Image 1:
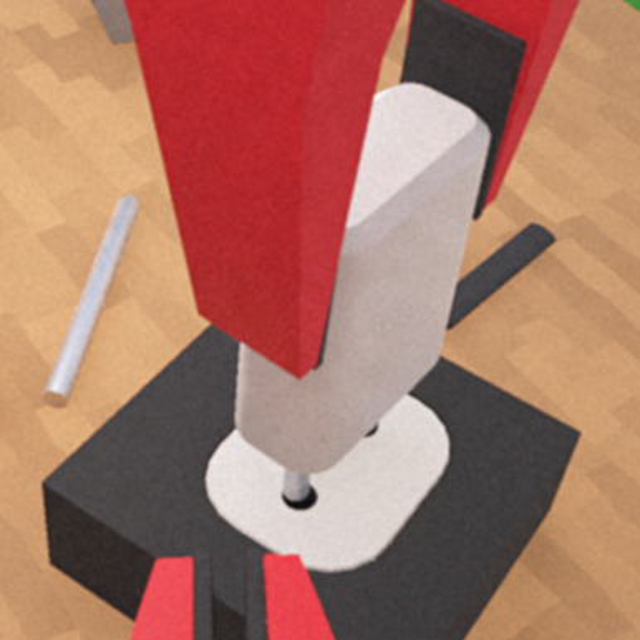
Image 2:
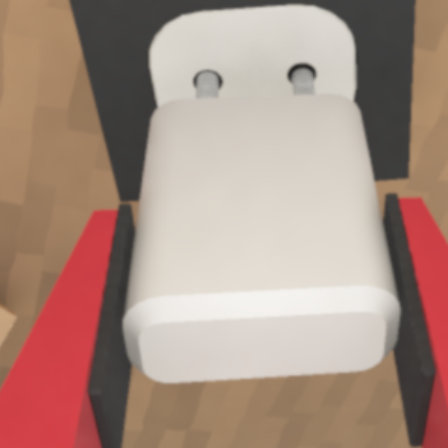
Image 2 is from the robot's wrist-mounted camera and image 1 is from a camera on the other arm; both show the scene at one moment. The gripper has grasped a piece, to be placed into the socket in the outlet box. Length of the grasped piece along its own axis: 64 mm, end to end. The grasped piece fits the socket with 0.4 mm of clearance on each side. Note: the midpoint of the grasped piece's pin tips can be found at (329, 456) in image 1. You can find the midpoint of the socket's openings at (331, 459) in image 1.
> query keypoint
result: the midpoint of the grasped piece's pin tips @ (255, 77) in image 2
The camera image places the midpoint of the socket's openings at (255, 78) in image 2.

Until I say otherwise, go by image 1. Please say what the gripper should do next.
Turn the piece 3° anticlockwise, as seen from its back end. Then guide it straight in.
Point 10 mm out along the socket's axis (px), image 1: (338, 421)
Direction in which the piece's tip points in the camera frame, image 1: [-0.09, 0.70, 0.71]
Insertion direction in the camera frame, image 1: [-0.10, 0.68, 0.72]
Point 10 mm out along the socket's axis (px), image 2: (255, 109)
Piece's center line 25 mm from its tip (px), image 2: (258, 159)
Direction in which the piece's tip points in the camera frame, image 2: [-0.09, -0.56, 0.82]
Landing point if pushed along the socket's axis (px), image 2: (255, 76)
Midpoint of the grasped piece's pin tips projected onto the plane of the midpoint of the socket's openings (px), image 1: (329, 457)
